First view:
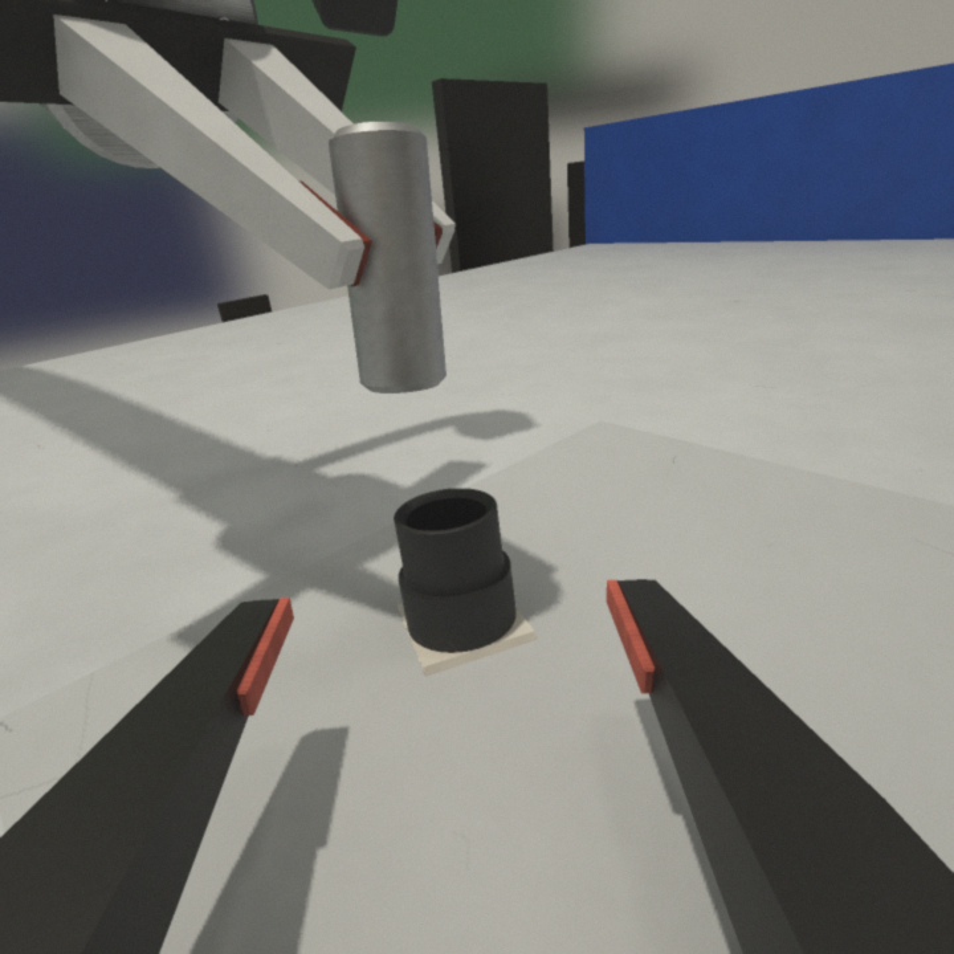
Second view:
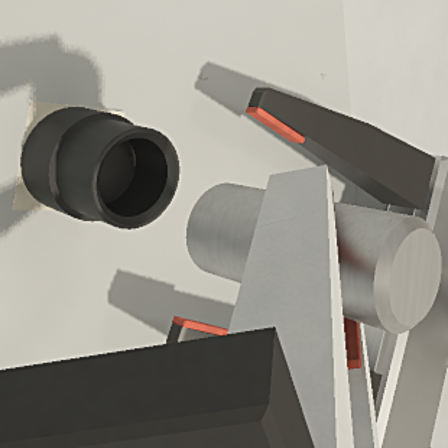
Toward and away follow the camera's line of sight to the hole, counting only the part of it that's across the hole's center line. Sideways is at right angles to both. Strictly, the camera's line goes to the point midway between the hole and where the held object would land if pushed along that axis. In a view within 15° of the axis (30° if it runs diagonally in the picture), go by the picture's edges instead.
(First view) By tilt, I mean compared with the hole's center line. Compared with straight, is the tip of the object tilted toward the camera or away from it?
The tip is tilted 2.1° toward the camera.

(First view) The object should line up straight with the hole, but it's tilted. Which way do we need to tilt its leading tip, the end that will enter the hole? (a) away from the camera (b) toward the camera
a

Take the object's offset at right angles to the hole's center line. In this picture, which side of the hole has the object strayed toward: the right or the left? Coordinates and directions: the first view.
It has strayed toward the left.

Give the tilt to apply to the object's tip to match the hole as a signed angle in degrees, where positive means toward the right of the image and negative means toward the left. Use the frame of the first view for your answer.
+3.3°

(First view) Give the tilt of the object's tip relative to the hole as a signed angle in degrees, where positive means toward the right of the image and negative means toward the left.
-3.3°
